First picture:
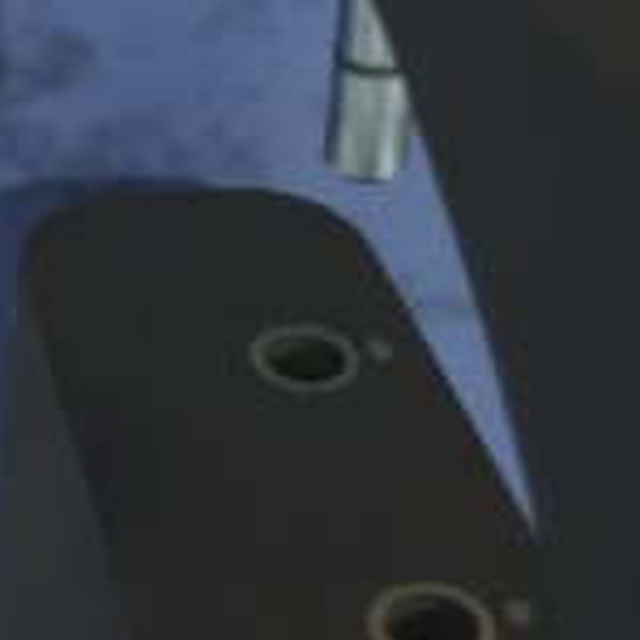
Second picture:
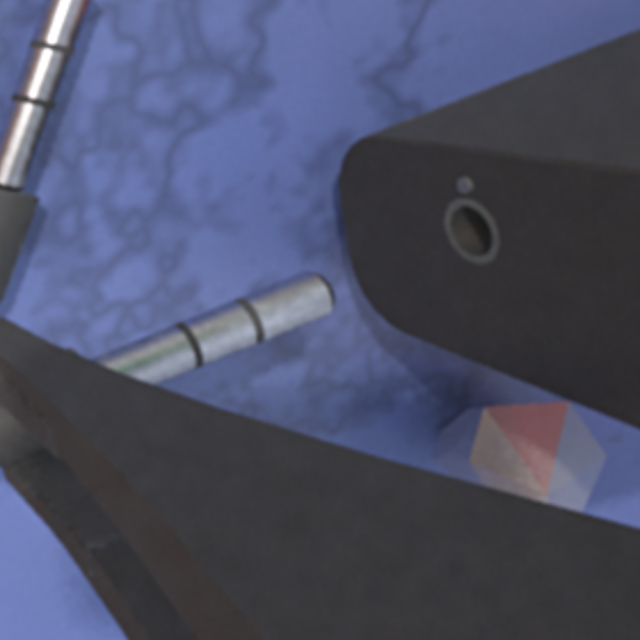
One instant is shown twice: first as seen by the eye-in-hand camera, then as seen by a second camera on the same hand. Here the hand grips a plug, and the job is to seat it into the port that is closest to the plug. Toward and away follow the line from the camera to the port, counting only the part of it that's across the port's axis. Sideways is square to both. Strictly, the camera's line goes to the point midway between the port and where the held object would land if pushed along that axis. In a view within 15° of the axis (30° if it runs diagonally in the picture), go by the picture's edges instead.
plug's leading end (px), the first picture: (364, 167)
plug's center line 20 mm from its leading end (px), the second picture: (162, 355)
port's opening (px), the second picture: (471, 231)
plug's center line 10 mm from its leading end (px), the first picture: (378, 45)
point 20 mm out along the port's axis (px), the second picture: (303, 292)
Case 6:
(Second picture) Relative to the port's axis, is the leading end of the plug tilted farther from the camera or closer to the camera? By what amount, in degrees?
1.3 degrees closer
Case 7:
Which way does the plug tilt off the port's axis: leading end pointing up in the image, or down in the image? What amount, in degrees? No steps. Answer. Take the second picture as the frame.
2.5 degrees up
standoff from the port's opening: 19 mm
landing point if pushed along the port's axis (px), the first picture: (324, 379)
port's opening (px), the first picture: (304, 358)
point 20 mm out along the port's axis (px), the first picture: (344, 138)
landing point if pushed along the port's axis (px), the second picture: (489, 229)
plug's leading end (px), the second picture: (323, 290)
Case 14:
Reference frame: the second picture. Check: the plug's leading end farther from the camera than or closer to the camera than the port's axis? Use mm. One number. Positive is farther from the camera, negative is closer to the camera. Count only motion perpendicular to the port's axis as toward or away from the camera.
-3
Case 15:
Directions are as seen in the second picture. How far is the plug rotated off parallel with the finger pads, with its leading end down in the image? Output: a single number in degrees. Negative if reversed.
-2.8
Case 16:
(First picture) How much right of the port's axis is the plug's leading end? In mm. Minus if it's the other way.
2
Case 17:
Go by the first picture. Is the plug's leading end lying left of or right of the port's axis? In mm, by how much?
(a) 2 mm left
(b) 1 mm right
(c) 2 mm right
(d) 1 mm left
c
